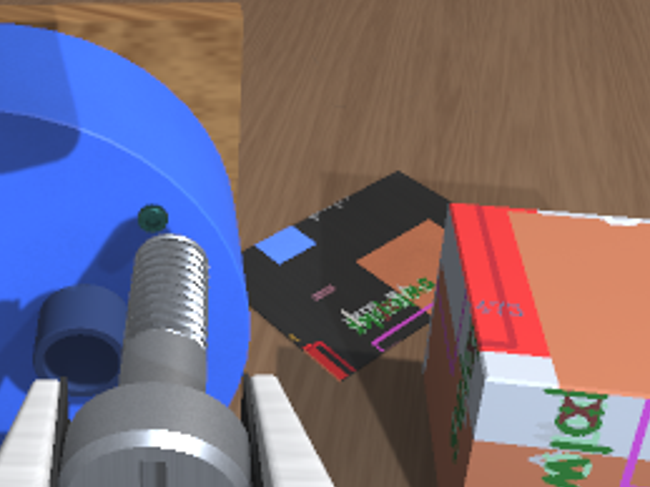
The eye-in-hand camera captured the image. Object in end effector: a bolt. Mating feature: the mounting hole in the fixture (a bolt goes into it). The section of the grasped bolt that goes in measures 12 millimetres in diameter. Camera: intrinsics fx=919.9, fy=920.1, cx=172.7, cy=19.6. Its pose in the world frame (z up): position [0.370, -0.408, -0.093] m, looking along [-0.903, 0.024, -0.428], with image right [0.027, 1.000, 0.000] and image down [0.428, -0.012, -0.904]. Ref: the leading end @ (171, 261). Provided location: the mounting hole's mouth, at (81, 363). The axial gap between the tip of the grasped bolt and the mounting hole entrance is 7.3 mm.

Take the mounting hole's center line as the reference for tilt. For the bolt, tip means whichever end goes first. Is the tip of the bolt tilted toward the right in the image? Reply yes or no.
yes
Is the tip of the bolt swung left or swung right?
It's swung right.
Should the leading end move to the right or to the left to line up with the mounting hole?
left
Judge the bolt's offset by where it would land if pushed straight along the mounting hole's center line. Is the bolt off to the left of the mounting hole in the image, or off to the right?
It's off to the right.
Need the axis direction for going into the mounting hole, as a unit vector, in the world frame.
[-1.00, 0.00, 0.00]
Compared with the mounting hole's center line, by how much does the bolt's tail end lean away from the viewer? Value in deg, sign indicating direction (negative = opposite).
0
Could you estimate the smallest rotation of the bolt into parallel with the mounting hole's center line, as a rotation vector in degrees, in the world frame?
[0, 0, 4]
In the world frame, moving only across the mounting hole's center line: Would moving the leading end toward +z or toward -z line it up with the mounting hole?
-z
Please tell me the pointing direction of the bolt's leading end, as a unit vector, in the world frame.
[-1.00, 0.07, 0.00]
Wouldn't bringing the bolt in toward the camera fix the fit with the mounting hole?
No
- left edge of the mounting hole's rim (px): (42, 362)
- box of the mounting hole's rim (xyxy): [43, 334, 119, 391]
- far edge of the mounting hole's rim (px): (81, 391)
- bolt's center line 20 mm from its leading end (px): (164, 359)
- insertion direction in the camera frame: [-0.03, -0.43, 0.90]
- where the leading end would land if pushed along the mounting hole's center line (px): (170, 232)
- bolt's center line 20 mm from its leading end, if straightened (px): (175, 359)
